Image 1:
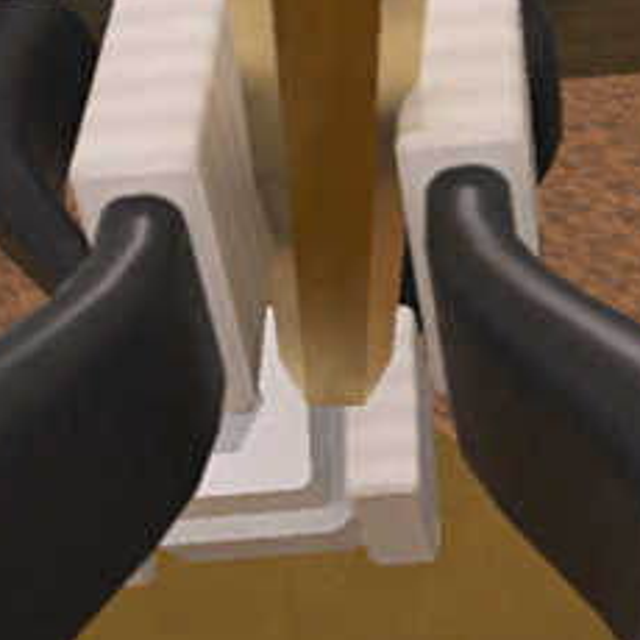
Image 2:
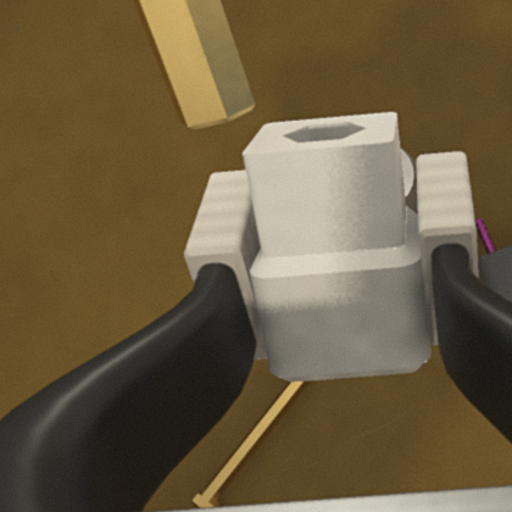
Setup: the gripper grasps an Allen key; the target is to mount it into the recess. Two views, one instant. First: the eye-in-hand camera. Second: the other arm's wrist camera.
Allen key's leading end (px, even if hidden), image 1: (335, 359)
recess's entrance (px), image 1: (205, 403)
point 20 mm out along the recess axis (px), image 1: (129, 335)
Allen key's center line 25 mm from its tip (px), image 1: (333, 240)
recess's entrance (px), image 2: (324, 131)
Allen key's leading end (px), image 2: (219, 117)
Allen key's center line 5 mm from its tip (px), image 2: (199, 64)
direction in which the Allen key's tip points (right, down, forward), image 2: [0.23, 0.85, 0.47]
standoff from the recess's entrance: 2.6 mm
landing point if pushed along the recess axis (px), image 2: (224, 144)
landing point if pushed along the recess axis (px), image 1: (341, 368)
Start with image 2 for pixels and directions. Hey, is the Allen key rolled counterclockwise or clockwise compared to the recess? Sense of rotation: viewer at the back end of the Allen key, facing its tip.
clockwise
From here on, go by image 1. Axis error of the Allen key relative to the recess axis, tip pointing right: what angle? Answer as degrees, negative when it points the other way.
-8
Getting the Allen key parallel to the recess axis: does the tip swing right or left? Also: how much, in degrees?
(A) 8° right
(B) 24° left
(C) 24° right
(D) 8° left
A
